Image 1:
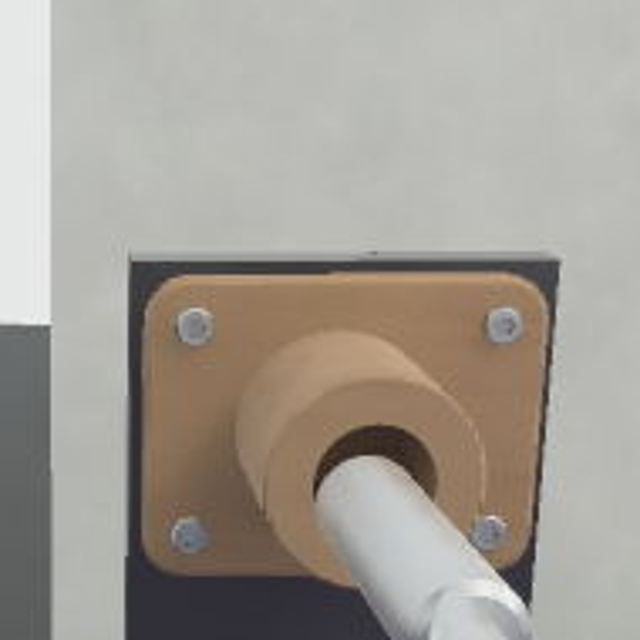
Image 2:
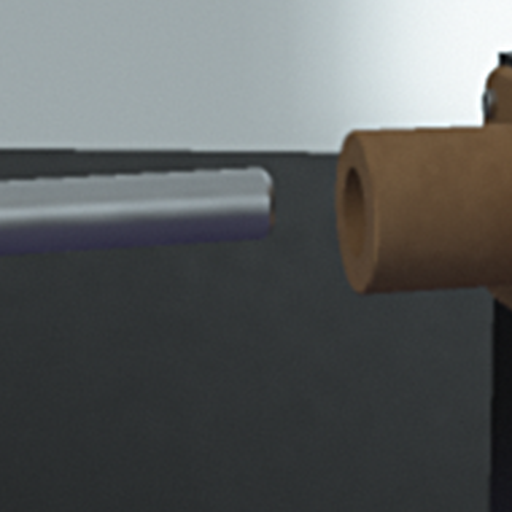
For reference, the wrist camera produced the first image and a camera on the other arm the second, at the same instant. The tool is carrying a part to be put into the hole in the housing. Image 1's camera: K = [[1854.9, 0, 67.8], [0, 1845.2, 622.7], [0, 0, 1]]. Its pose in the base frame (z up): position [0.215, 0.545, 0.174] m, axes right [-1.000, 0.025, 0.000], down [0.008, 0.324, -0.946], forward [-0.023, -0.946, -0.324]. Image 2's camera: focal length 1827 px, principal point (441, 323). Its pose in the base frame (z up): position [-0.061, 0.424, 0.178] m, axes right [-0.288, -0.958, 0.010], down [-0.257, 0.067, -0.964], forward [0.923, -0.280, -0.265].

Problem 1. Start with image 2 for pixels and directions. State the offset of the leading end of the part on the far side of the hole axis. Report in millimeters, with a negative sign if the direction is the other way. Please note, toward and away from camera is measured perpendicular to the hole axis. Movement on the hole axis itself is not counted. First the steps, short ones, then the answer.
Image 2: leading end at (268, 203), hole at (354, 212)
Image 1: leading end at (364, 502), hole at (375, 485)
Let g be the gap along the axis, d the offset away from image 2's camera, and s the offset downward in image 2
s ≈ -1.9 mm
In image 2 it looks 11.7 mm out along the axis: 0.97 g + 0.24 d = 11.7
In image 1 it looks -1.8 mm across the axis (right is positive): -0.91 d - 0.42 s = -1.8
Solving: g = 11.4 mm, d = 2.9 mm
Final answer: 2.9
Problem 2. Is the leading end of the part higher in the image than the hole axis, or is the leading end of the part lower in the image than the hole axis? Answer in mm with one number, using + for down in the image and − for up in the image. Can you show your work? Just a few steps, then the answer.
Leading end at (268, 203), hole at (354, 212)
Gap along the axis ≈ 11.4 mm
Pushed straight in, it lands at (348, 199)
Its miss has a component of 13.8 px up in the image
Scale that way ≈ 7.23 px/mm
Offset = 13.8 / 7.23 = 1.9 mm
Final answer: -1.9
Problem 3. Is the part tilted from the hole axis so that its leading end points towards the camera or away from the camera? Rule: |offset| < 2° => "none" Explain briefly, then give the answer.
If it were straight, the part would be seen about 79° from end-on
It's seen about 78° from end-on
Its back end leans 79 - 78 = 1° towards the camera, so its leading end points away from the camera
Final answer: none
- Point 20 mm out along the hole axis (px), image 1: (415, 540)
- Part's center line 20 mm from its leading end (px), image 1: (411, 564)
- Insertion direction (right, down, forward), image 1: [-0.02, -0.32, 0.95]
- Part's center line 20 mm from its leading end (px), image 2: (122, 211)
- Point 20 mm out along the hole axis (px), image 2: (210, 220)
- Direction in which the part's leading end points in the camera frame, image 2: [0.95, -0.08, 0.30]
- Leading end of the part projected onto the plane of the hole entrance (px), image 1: (344, 473)
